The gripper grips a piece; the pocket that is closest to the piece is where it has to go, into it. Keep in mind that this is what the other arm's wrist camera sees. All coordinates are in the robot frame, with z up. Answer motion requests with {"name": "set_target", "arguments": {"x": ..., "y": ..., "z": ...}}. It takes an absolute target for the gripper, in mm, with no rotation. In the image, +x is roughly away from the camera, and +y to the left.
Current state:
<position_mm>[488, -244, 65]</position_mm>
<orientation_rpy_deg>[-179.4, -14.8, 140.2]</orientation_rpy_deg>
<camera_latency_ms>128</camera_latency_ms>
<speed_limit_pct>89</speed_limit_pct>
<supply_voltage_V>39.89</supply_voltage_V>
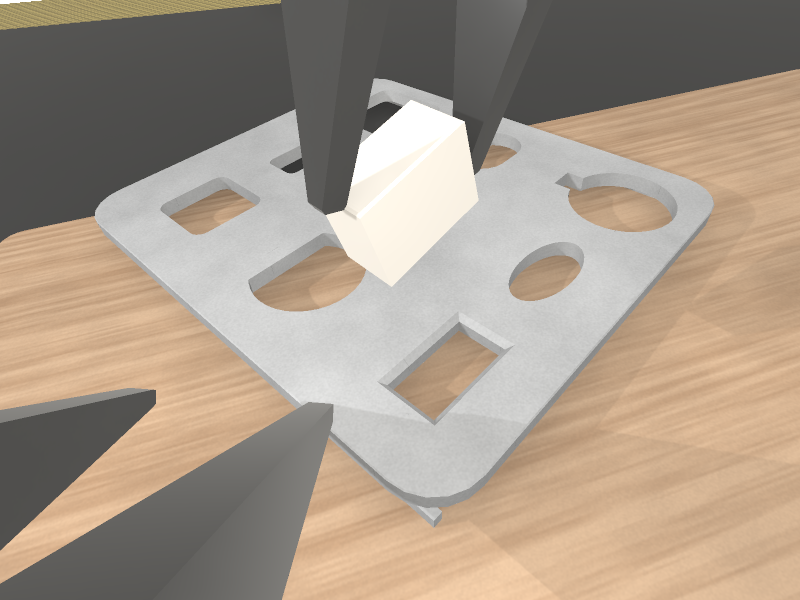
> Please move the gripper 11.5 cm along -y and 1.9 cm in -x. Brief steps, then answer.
Now at [488, -244, 65]
Move by [-19, -115, 0]
x: 488 - 19 = 469
y: -244 - 115 = -359
z: 65 + 0 = 65
Answer: {"name": "set_target", "arguments": {"x": 469, "y": -359, "z": 65}}

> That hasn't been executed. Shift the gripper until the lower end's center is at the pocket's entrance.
{"name": "set_target", "arguments": {"x": 482, "y": -252, "z": 24}}
